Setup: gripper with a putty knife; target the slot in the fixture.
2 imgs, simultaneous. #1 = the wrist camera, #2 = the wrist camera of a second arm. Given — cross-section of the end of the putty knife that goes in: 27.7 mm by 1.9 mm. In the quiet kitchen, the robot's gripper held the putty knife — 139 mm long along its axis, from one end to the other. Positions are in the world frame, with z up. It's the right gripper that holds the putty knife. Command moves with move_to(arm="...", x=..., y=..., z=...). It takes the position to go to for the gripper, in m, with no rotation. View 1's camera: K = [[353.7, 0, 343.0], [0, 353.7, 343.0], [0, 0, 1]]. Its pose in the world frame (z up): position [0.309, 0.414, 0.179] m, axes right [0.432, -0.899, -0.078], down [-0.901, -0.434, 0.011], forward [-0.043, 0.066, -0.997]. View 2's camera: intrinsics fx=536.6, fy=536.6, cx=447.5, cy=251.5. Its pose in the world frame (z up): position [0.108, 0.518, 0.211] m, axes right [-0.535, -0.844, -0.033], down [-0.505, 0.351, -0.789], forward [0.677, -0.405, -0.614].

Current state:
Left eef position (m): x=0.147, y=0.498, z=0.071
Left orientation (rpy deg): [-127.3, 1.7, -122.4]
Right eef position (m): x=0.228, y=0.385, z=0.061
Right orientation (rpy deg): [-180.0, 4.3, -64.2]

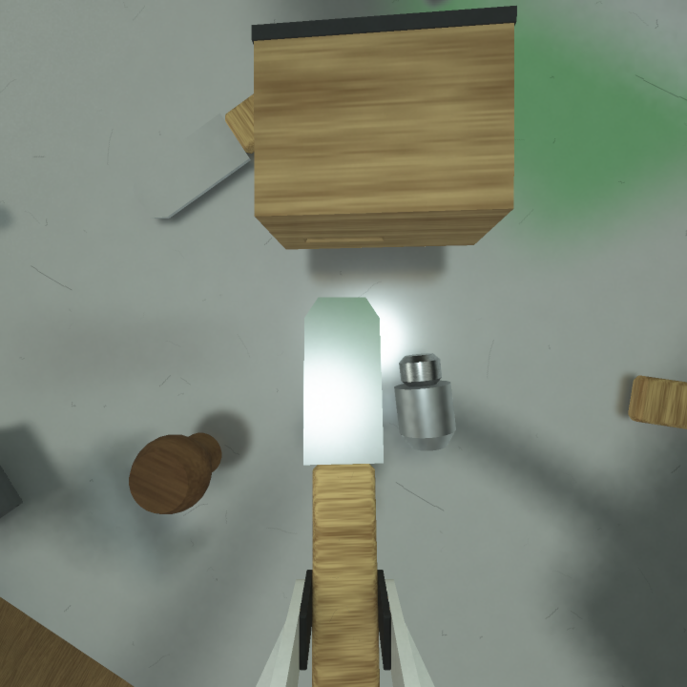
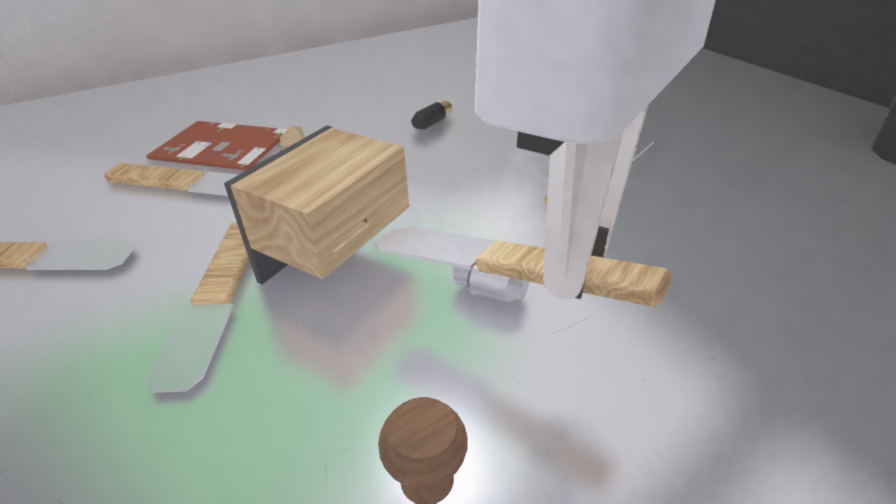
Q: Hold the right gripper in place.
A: move_to(arm="right", x=0.228, y=0.385, z=0.061)
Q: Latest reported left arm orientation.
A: [-127.3, 1.7, -122.4]
